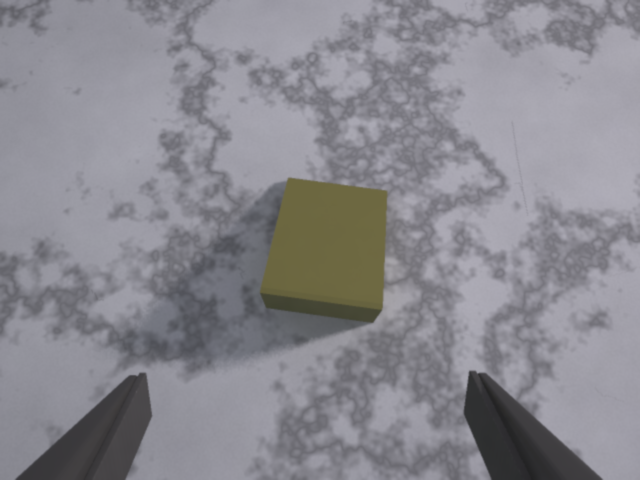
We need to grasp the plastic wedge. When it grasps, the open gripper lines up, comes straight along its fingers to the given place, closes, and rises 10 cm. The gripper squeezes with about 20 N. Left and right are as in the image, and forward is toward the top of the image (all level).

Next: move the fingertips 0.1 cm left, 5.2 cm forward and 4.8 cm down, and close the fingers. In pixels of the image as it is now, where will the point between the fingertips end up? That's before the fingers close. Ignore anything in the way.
(308, 252)

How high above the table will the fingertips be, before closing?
1.2 cm

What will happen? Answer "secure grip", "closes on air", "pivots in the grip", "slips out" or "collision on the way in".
secure grip

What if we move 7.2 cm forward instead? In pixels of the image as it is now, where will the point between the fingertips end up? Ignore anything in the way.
(310, 136)

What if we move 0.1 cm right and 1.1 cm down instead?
(313, 394)
